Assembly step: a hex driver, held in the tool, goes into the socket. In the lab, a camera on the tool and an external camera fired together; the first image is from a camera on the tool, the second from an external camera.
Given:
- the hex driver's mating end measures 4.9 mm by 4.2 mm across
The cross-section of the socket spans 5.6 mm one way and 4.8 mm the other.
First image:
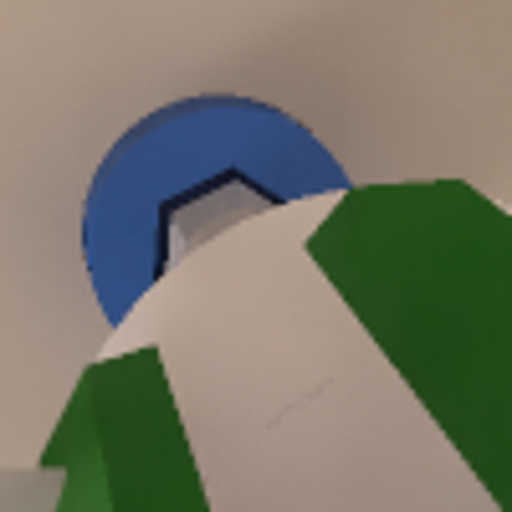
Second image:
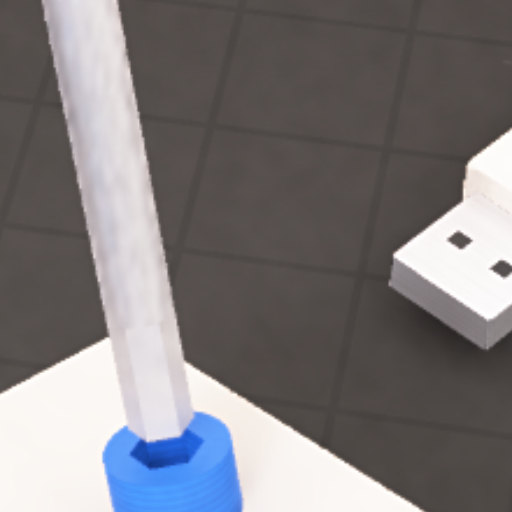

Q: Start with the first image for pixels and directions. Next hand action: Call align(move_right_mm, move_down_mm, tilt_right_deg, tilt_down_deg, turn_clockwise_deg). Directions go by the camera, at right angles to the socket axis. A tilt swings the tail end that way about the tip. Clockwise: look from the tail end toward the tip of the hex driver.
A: align(0.0, 0.1, 0, 0, 0)

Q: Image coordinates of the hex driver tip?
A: x=230, y=251

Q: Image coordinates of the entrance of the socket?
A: x=226, y=248

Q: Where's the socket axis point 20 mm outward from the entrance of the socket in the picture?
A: x=269, y=323

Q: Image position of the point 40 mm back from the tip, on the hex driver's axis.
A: x=338, y=438

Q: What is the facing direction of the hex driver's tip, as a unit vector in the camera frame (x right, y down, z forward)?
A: [0.00, -0.24, 0.97]

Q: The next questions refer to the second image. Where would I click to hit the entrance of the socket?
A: x=166, y=447

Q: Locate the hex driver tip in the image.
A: x=161, y=426

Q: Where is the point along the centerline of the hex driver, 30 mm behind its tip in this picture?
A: x=90, y=57

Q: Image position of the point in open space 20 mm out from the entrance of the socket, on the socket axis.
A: x=121, y=210

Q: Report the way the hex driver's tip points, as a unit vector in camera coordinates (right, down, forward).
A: [0.21, 0.78, 0.59]

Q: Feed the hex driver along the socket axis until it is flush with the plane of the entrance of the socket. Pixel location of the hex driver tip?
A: x=165, y=446

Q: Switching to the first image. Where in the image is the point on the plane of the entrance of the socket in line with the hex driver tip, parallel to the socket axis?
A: x=227, y=245
